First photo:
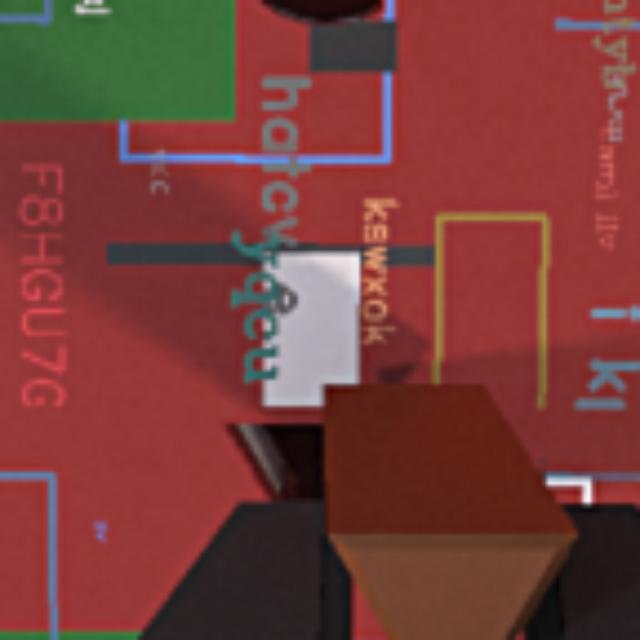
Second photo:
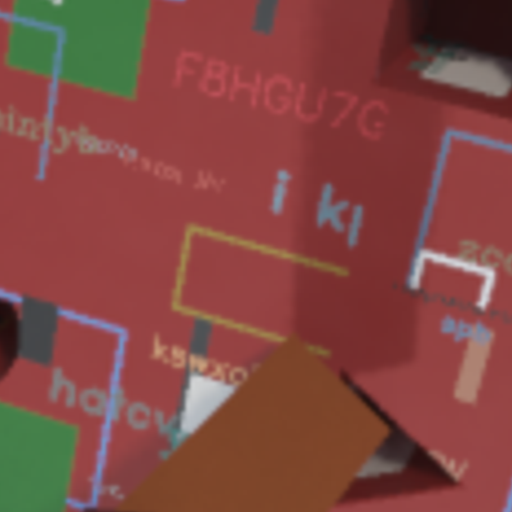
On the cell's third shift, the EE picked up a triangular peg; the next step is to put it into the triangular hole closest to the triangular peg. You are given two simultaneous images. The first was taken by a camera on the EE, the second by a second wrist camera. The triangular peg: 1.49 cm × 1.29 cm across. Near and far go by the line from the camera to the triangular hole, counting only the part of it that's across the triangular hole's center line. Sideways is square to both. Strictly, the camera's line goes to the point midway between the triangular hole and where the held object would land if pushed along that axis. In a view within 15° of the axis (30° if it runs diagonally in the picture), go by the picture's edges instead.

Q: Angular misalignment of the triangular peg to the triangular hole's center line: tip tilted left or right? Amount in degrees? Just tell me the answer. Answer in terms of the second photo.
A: 3.6° right
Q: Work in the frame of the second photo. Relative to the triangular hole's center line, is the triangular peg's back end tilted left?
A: Yes
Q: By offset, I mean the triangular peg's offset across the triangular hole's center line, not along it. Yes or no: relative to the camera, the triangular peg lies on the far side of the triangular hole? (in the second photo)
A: No
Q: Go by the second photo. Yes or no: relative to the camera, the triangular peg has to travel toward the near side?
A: No
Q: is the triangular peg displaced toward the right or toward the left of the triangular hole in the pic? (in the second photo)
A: toward the left
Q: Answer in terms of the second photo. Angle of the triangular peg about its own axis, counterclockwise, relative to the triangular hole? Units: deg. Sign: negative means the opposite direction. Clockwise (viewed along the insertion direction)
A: 0.0
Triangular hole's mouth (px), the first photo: [323, 479]
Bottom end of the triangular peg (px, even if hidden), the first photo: [401, 428]
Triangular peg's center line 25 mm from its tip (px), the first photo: [414, 472]
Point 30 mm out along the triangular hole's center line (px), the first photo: [321, 564]
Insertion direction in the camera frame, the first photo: [-0.03, -0.12, 0.99]
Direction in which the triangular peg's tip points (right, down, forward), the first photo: [-0.04, -0.05, 1.00]
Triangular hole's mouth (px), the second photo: [368, 455]
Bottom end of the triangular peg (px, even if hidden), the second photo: [318, 401]
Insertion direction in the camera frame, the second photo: [0.38, -0.39, 0.84]
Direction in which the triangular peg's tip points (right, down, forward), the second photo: [0.44, -0.36, 0.82]
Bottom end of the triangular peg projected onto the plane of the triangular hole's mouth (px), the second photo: [330, 383]
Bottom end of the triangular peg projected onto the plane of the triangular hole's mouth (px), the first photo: [400, 417]
